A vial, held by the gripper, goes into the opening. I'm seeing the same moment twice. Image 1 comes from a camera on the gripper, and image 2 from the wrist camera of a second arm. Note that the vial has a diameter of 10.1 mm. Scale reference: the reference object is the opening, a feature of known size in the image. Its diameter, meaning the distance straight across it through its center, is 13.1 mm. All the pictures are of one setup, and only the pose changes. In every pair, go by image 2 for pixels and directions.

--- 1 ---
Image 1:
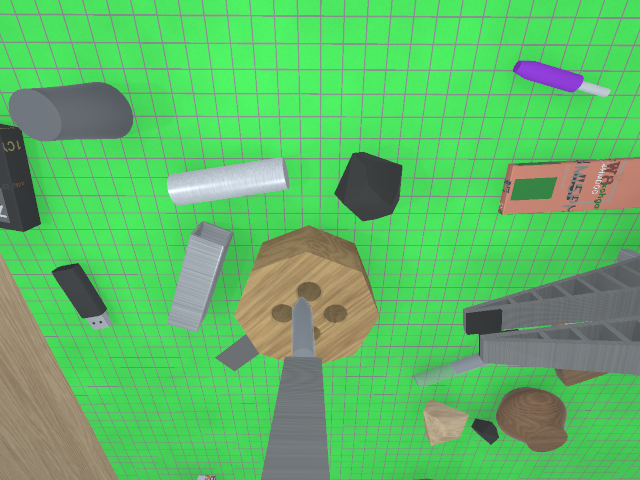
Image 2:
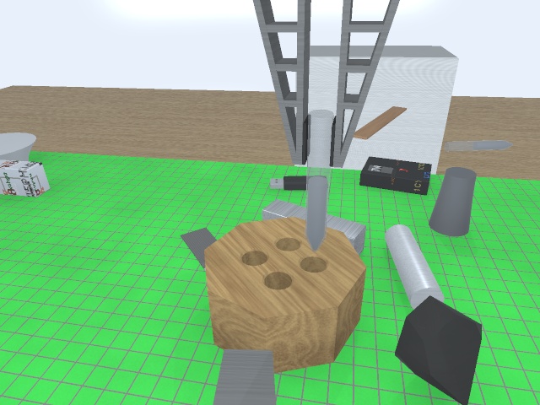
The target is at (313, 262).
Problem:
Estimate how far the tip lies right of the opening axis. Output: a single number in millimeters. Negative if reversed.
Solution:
0

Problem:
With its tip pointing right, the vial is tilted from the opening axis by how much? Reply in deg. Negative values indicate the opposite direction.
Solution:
0

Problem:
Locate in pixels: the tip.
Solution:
(314, 250)

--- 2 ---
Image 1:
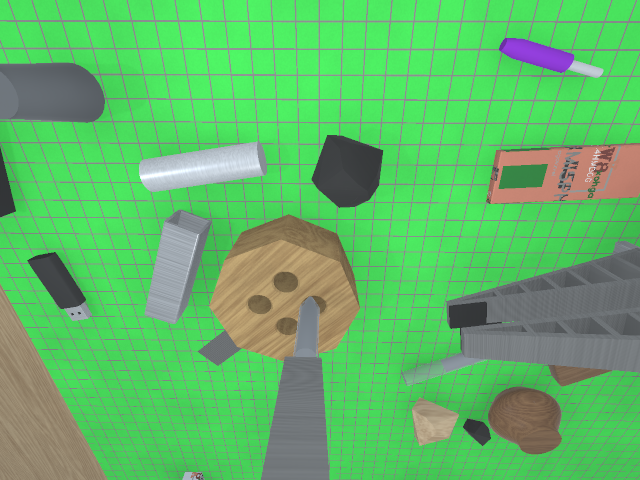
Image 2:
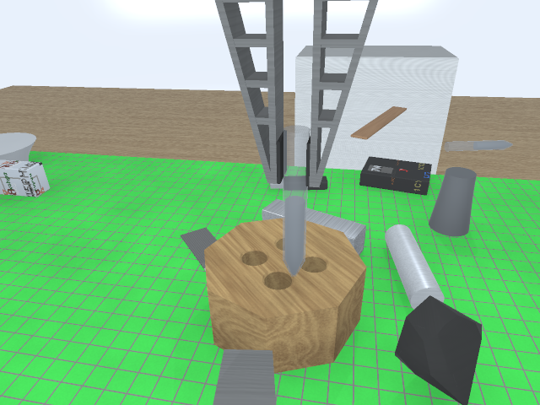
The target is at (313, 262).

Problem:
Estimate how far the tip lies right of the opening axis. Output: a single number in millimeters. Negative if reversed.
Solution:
-9

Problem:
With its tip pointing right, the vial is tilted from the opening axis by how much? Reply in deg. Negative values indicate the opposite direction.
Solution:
0

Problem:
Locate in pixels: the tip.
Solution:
(293, 275)

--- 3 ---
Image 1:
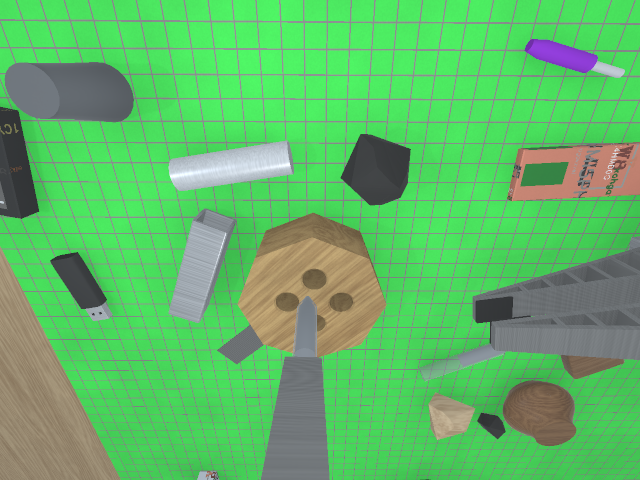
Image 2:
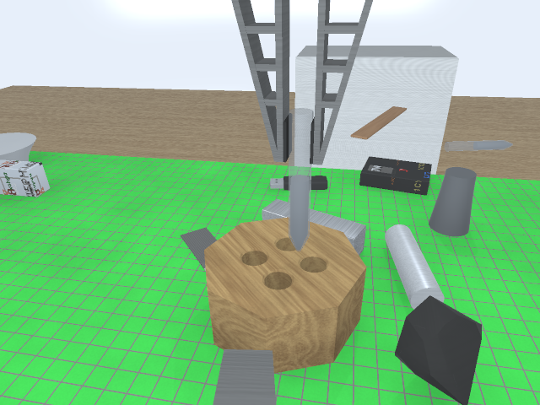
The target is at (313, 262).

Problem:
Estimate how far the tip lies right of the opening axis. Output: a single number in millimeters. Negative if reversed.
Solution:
-8

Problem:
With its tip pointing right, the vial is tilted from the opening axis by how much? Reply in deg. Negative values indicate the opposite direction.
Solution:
0

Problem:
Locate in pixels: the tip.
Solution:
(298, 250)

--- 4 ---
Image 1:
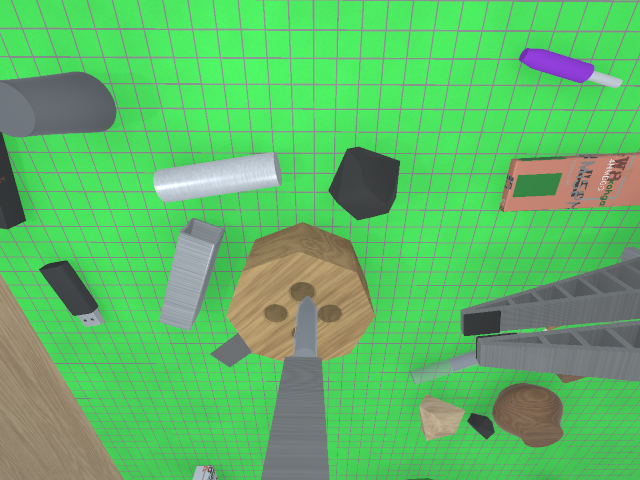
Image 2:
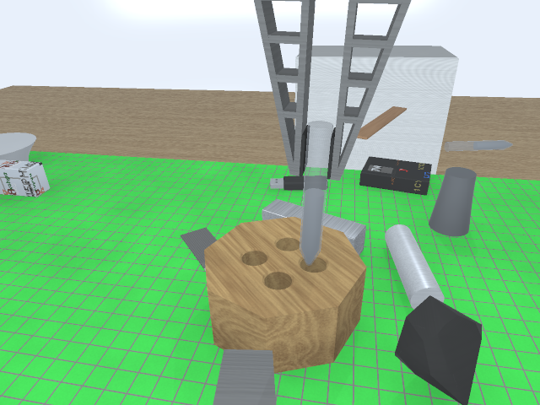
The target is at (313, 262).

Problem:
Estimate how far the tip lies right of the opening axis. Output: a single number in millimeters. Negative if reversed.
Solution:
-2

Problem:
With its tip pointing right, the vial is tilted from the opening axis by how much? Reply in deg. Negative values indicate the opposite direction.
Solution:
-2

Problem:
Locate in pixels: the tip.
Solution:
(308, 264)

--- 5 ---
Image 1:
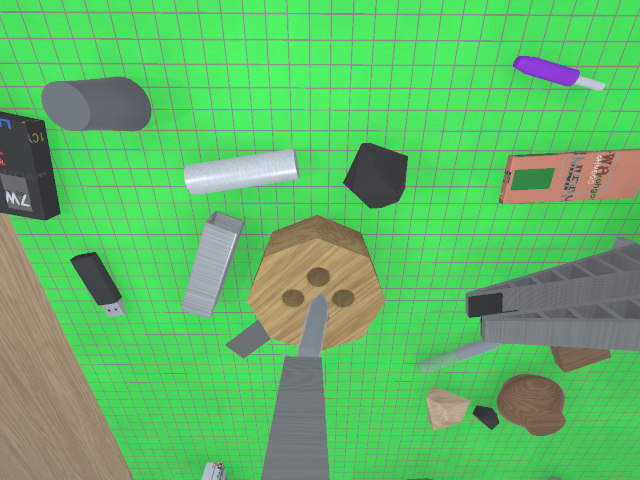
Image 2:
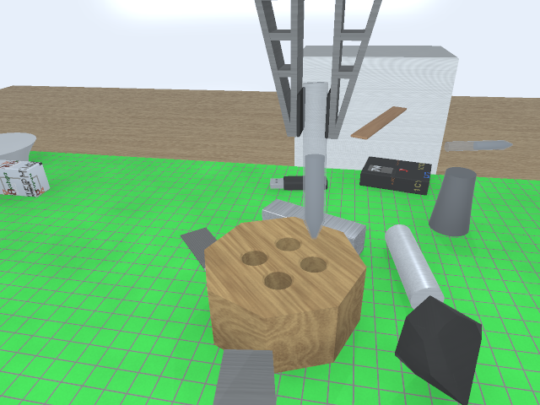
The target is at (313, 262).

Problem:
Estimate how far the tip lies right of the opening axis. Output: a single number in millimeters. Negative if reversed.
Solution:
0

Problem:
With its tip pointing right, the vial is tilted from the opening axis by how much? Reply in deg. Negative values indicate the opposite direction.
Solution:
2

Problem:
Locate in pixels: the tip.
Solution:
(314, 238)

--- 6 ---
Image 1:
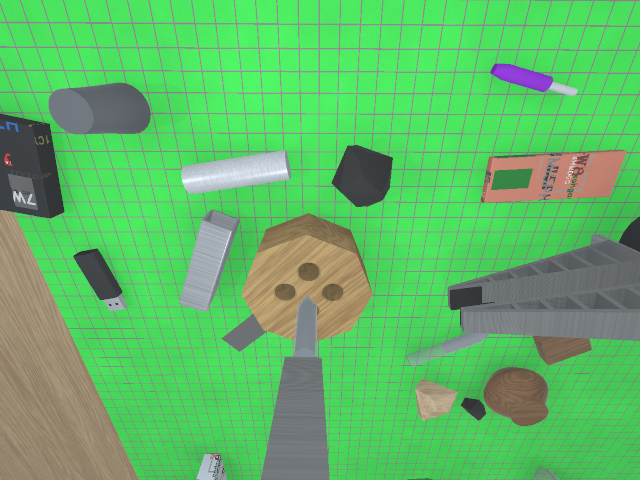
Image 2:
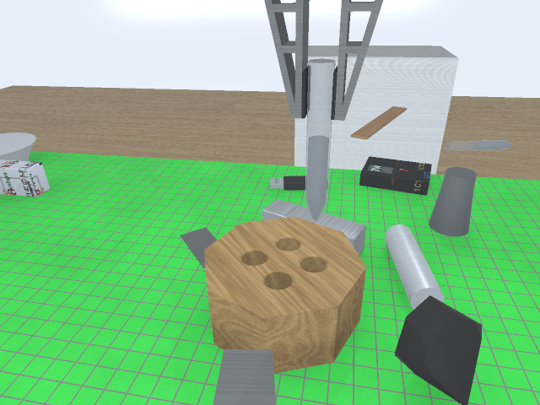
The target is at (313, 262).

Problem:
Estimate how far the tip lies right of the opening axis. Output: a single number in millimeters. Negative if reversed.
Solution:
0

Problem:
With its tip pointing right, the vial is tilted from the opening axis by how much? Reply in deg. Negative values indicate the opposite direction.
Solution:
0

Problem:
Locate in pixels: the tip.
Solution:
(315, 220)
